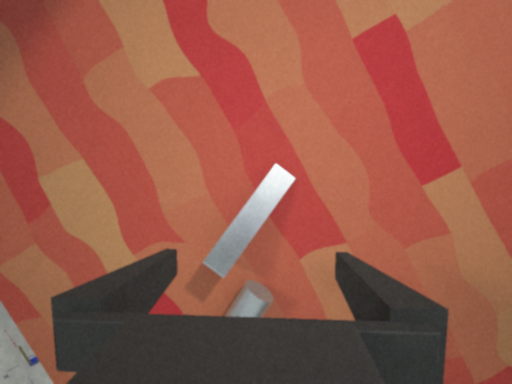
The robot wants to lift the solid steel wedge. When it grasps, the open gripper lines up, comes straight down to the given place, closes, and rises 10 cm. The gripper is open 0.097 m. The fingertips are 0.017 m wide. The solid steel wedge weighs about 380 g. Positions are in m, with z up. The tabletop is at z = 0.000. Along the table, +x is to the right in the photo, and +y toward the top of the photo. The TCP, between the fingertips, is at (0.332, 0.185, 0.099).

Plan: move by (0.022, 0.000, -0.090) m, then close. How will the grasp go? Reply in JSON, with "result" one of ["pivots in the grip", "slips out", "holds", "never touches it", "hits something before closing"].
{"result": "hits something before closing"}
